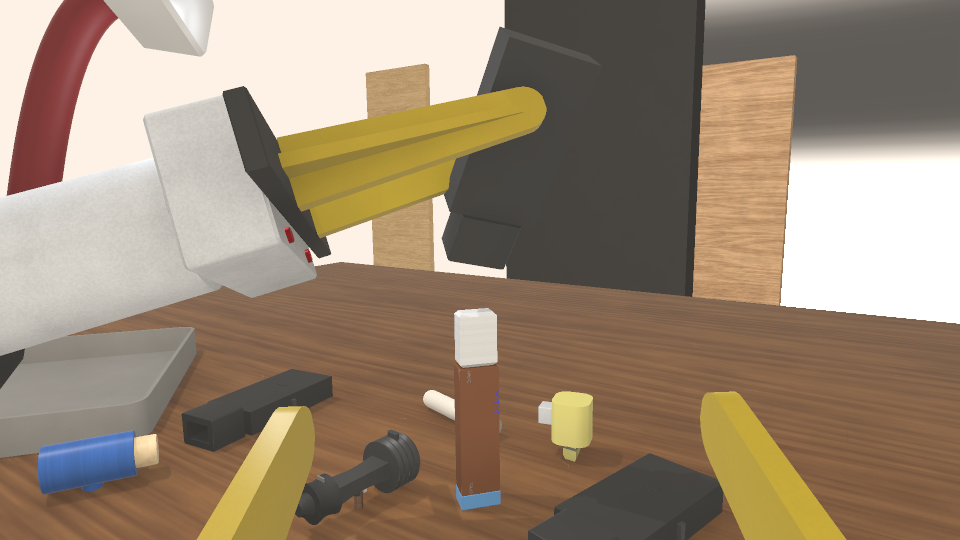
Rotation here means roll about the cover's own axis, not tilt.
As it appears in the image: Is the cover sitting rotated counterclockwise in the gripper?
yes
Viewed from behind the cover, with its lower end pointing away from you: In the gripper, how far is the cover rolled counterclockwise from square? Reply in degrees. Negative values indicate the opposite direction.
20
